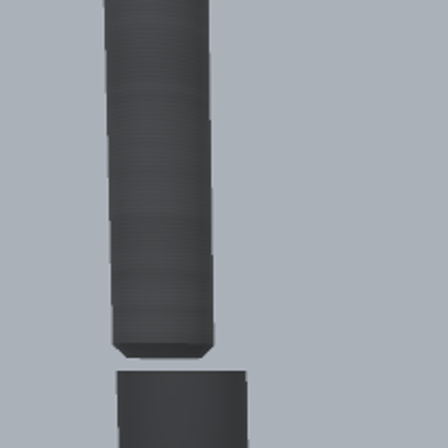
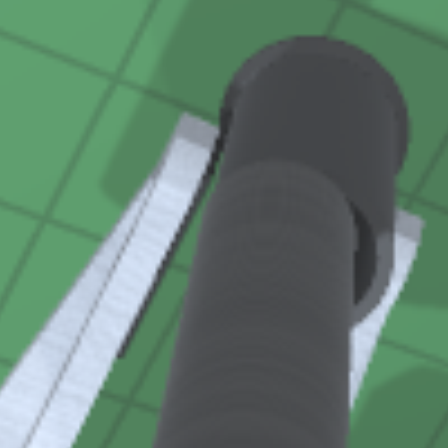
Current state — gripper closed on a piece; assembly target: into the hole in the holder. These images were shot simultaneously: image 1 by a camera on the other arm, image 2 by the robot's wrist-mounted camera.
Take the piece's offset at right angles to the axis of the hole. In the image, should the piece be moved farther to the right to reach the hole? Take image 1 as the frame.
Yes
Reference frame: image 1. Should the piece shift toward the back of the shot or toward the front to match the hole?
Toward the front
